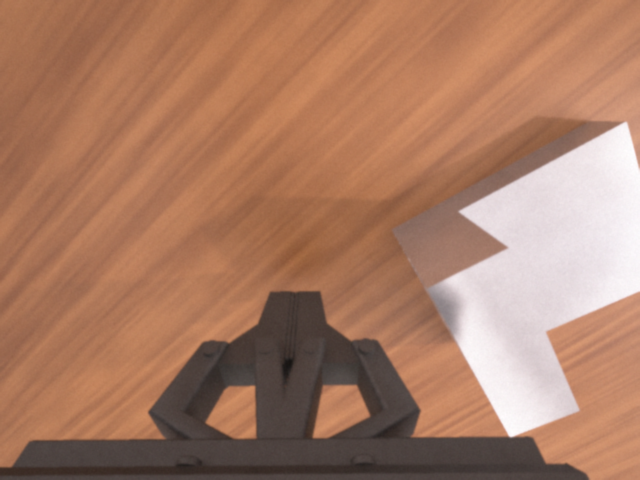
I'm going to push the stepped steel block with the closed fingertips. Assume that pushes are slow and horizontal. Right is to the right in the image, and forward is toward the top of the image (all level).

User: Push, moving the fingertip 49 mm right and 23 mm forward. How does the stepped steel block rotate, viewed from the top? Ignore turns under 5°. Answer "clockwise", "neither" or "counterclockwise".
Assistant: clockwise
